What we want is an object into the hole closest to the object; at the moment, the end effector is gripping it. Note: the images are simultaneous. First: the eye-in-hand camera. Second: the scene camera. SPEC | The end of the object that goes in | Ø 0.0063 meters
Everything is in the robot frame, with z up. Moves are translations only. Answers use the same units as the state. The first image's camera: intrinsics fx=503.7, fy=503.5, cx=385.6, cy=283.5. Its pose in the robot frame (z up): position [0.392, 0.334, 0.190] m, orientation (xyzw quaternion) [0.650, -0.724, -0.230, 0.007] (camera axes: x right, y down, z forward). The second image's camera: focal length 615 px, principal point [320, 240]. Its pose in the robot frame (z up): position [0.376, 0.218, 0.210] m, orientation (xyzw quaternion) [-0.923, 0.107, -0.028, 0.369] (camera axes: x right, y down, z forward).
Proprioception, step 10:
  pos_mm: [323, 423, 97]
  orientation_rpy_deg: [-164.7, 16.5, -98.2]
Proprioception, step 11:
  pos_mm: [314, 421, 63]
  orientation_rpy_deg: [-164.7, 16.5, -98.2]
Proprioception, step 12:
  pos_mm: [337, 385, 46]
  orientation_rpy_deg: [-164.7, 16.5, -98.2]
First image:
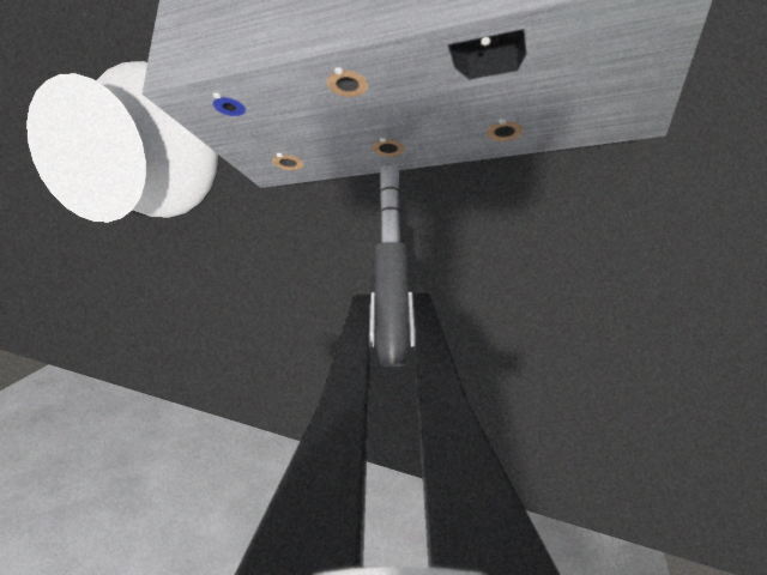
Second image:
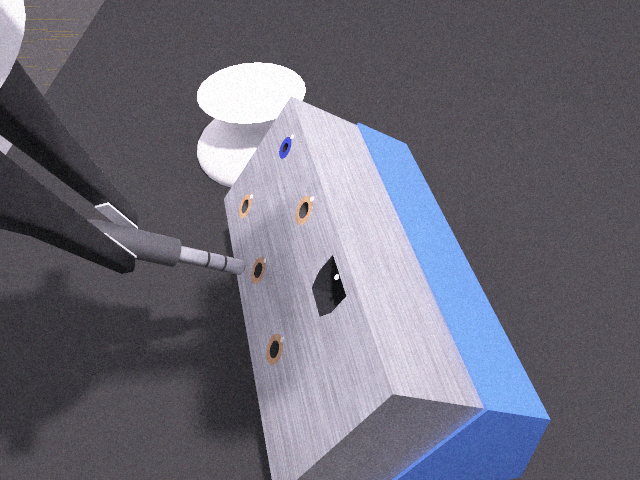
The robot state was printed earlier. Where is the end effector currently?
[337, 385, 46]
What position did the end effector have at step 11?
[314, 421, 63]
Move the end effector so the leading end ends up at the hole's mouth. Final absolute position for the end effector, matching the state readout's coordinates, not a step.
[343, 386, 42]
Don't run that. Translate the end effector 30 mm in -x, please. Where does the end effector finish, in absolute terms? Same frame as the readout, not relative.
[307, 385, 46]
